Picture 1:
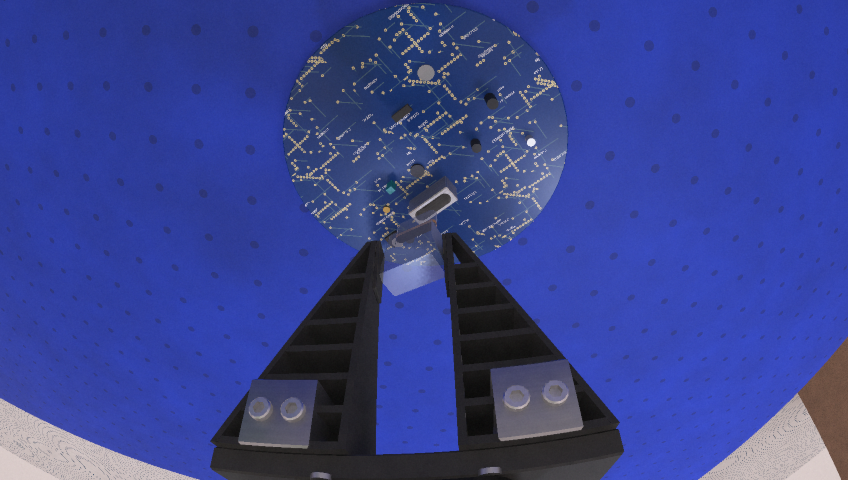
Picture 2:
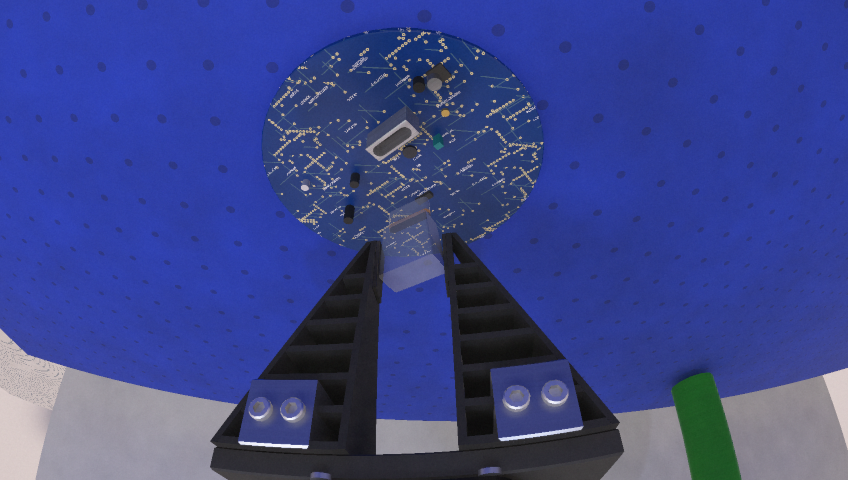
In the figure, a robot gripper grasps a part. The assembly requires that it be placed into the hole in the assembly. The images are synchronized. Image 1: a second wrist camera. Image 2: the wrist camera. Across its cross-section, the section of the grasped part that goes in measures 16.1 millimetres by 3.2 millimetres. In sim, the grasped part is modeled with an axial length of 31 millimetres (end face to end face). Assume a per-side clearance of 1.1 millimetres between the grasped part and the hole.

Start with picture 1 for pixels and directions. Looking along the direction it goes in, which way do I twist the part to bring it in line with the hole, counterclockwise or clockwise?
Twist it 10° counterclockwise.

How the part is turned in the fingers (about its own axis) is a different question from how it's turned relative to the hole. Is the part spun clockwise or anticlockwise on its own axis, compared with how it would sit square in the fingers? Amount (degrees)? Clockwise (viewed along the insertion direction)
Anticlockwise, 22°

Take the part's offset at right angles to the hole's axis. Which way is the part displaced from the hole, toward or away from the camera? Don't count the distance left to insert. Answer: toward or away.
toward

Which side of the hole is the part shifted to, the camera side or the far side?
The camera side, 10.1 mm.

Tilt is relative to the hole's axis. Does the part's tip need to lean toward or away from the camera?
It needs to lean away from the camera.

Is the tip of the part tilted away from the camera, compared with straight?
No

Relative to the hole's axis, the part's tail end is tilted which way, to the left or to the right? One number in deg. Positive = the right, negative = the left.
-2

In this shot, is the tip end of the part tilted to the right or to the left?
It's tilted to the right.
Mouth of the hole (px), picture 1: (432, 207)
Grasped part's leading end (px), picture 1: (417, 219)
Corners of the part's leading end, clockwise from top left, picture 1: (397, 224), (433, 208), (437, 215), (402, 230)
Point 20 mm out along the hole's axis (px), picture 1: (433, 233)
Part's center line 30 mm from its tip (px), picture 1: (411, 274)
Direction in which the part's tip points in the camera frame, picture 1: [0.04, -0.60, 0.80]
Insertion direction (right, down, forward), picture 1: [0.00, -0.58, 0.82]
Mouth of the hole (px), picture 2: (392, 142)
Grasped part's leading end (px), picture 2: (408, 207)
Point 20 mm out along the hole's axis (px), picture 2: (390, 175)
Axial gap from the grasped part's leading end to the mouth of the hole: 25.9 mm
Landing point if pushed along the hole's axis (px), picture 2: (408, 162)
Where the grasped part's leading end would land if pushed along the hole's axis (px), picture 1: (418, 186)

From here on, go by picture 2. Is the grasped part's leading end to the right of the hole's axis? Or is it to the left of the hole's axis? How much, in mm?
Right, 6.7 mm
